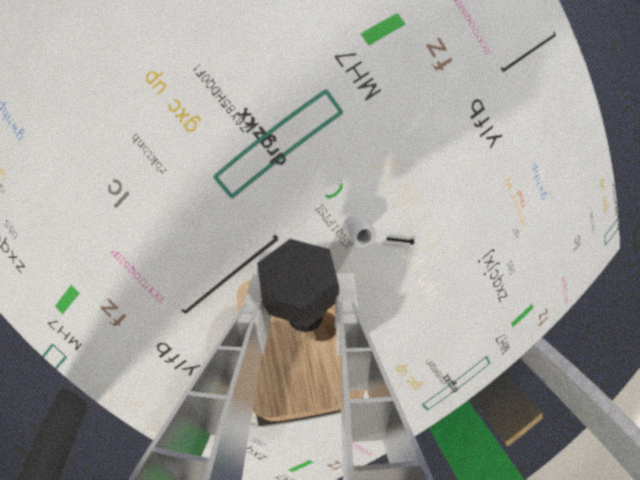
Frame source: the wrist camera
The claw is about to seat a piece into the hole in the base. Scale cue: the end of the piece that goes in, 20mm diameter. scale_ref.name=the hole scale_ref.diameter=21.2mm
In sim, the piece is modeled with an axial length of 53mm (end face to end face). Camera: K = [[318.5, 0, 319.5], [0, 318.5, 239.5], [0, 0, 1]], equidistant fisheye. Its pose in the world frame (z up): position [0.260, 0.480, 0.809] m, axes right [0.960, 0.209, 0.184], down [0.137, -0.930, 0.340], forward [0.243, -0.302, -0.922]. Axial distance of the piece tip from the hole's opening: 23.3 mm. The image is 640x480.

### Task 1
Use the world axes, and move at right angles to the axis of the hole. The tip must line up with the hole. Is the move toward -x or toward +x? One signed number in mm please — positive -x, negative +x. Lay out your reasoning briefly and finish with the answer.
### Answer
Move to the right ≈ 9.3 mm, along [0.97, 0.17, 0.19]
Move further from the camera ≈ 4.1 mm, along [0.05, 0.58, -0.81]
x: 9.3 × 0.97 + 4.1 × 0.05 = 9.2 mm
Answer: -9.2

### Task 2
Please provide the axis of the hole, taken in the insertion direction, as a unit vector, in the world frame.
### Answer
[0.25, -0.79, -0.56]

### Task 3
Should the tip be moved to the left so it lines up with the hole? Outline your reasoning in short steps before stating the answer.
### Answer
Tip at [305, 315], hole at [321, 324]
Gap along the axis ≈ 23.3 mm
Pushed straight in, it lands at [306, 330]
Its miss has a component of 15.1 px to the left
Scale that way ≈ 1.62 px/mm
Offset = 15.1 / 1.62 = 9.3 mm
Answer: No

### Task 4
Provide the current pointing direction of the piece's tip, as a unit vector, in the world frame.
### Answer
[0.31, -0.75, -0.59]

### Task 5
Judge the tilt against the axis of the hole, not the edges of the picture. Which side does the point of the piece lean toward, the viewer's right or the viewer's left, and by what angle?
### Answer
The viewer's right, 3°

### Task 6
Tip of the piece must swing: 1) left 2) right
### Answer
1

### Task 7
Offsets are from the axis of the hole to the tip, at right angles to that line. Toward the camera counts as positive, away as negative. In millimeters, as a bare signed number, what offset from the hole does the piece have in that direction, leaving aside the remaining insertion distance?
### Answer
4.1

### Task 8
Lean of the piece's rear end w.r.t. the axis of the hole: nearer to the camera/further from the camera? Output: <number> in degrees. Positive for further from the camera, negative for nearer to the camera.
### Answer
-3

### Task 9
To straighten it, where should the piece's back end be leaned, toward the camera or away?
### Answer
It should be leaned away from the camera.

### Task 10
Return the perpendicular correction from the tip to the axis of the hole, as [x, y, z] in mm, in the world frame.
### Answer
[9.2, 4.0, -1.6]

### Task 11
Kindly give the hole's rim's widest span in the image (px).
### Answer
34

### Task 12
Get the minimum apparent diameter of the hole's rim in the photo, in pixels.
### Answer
31

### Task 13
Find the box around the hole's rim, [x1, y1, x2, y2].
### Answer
[304, 308, 338, 340]

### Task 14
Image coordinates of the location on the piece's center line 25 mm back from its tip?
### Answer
[302, 299]

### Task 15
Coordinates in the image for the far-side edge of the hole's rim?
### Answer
[321, 308]

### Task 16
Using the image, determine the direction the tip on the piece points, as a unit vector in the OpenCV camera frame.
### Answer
[0.03, 0.54, 0.84]

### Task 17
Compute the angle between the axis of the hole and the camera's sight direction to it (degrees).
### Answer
21

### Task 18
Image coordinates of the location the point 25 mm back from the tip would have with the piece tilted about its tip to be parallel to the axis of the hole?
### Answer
[305, 296]
